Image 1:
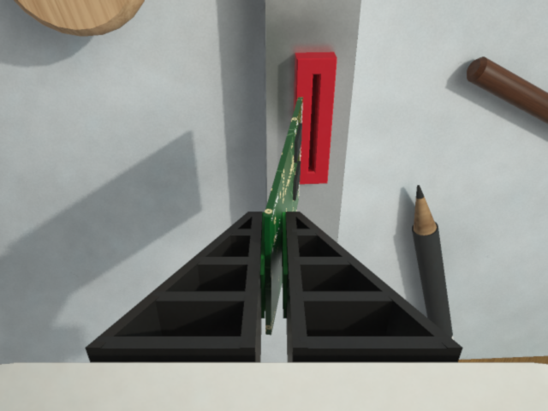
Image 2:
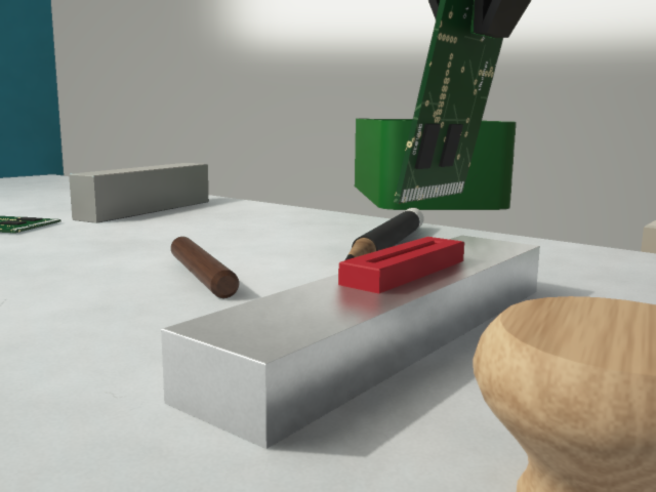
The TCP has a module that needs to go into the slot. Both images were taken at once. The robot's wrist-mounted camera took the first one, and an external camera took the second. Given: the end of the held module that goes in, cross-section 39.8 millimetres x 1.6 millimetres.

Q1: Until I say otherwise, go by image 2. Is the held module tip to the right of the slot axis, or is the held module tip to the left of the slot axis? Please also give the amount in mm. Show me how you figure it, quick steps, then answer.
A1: Tip at (430, 197), slot at (406, 250)
Gap along the axis ≈ 17.6 mm
Pushed straight in, it lands at (428, 253)
Its miss has a component of 21.6 px to the right
Scale that way ≈ 3.23 px/mm
Offset = 21.6 / 3.23 = 6.7 mm
Answer: Right, 6.7 mm
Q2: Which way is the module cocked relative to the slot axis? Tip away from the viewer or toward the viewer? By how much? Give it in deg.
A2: Away, 5°
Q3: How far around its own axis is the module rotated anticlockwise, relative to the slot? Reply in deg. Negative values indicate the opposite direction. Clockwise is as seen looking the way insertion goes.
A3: 0
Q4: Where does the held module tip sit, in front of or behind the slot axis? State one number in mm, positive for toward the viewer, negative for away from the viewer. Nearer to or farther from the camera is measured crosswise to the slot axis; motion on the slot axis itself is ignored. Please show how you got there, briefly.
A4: Image 2: tip at (430, 197), slot at (406, 250)
Image 1: tip at (298, 150), slot at (313, 126)
Let g be the gap along the axis, d the offset away from image 2's camera, and s the offset to the right in image 2
s ≈ 6.7 mm
In image 2 it looks 16.5 mm out along the axis: 0.98 g + 0.21 d = 16.5
In image 1 it looks 6.3 mm out along the axis: 0.45 g + 0.87 d + 0.19 s = 6.3
Solving: g = 17.5 mm, d = -3.3 mm
Answer: 3.3
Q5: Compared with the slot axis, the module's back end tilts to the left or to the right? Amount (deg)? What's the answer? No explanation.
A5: Right, 11°
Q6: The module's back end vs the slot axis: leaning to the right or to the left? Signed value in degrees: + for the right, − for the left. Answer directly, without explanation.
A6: 11
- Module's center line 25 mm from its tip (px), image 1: (289, 189)
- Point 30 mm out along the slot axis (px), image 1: (324, 166)
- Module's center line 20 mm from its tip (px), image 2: (446, 132)
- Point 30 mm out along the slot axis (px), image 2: (410, 154)
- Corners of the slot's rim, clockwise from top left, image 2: (367, 261), (434, 240), (440, 241), (373, 262)
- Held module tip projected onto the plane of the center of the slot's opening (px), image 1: (294, 128)
